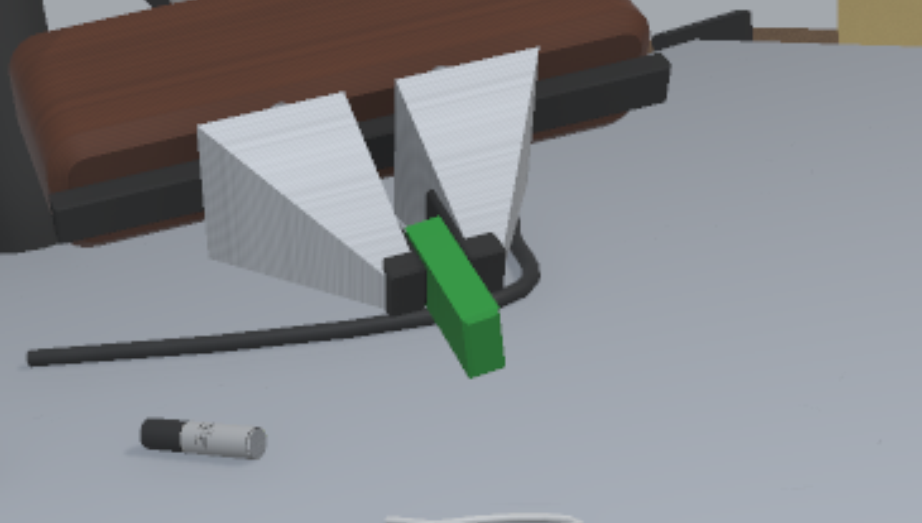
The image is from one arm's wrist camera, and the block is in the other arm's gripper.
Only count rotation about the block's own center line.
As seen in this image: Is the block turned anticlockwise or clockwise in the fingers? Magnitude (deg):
anticlockwise, 7 degrees
